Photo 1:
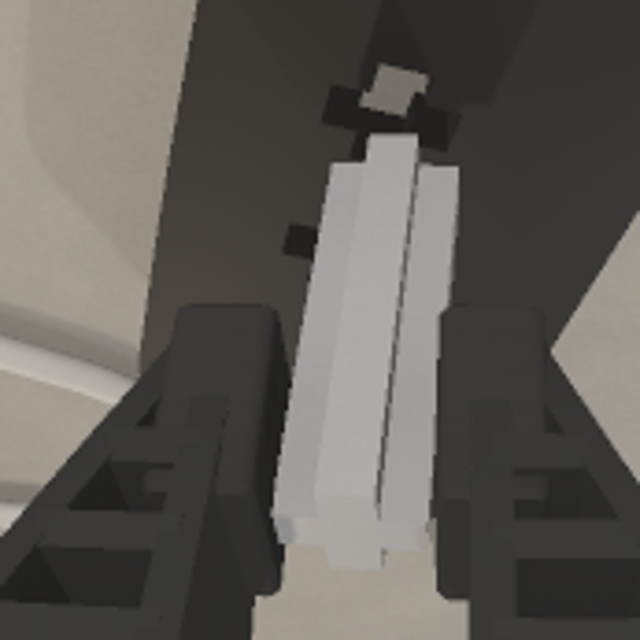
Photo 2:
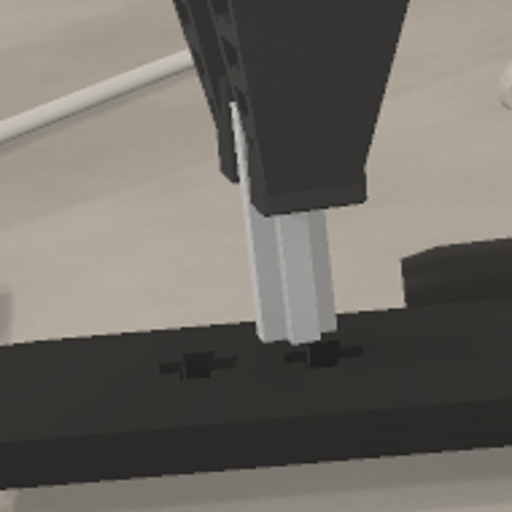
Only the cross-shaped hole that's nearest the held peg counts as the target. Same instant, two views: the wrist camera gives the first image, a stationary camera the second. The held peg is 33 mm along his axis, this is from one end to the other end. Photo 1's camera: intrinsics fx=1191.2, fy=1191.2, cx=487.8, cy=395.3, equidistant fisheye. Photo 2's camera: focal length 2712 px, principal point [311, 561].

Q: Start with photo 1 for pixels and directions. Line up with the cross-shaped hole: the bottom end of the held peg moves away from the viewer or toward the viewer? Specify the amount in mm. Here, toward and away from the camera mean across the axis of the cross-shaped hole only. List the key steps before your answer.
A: Photo 1: leading end at [396, 180], cross-shaped hole at [390, 118]
Photo 2: leading end at [297, 332], cross-shaped hole at [322, 354]
Let g be the gap along the axis, d the offset away from photo 1's camera, and s the offset to the right in photo 1
s ≈ 1.0 mm
In photo 1 it looks 5.0 mm out along the axis: 0.68 g + 0.73 d - 0.01 s = 5.0
In photo 2 it looks 3.3 mm out along the axis: 0.95 g - 0.04 d - 0.32 s = 3.3
Solving: g = 3.9 mm, d = 3.2 mm
Final answer: 3.2 mm toward
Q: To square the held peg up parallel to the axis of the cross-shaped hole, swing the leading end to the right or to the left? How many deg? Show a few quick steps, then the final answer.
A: Leading end at [396, 180]
30 mm back along its center line: [354, 501]
If it were straight, that would be at [370, 504]
The difference has a component of 15.7 px to the left
At about 14.91 px/mm, that's 15.7 / 14.91 = 1.1 mm
Its tail end leans asin(1.1 / 30) = 2° that way, so its leading end points to the right
Final answer: 2° left
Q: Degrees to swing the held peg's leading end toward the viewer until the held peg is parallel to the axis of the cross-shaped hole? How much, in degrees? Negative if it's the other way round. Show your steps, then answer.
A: Leading end at [396, 180]
30 mm back along its center line: [354, 501]
If it were straight, that would be at [370, 504]
The difference has a component of 1.9 px toward the viewer
At about 7.12 px/mm, that's 1.9 / 7.12 = 0.3 mm
Its tail end leans asin(0.3 / 30) = 1° that way, so its leading end points away from the viewer
Final answer: +1
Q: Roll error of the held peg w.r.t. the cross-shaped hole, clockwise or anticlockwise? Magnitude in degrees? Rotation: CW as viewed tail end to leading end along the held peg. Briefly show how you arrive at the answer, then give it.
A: Across its leading end, its midline runs from [334, 178] to [459, 183]
Matched to the cross-shaped hole, that would run from [335, 165] to [456, 196]
So it's rolled about 17° anticlockwise
Final answer: 17° anticlockwise
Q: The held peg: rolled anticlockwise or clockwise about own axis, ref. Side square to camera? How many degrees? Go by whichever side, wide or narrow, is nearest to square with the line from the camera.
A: 8° anticlockwise
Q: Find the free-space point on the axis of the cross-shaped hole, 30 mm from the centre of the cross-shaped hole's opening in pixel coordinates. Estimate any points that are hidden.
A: [361, 428]
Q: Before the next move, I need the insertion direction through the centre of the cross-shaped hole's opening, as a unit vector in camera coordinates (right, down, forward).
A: [0.01, -0.83, 0.56]
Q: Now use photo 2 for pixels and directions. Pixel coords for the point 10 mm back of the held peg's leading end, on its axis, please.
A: [289, 262]
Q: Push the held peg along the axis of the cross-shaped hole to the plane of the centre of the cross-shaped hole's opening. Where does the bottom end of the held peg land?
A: [300, 360]
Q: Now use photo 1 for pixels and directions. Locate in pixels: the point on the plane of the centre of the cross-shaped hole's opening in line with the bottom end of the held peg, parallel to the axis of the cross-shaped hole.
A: [399, 147]
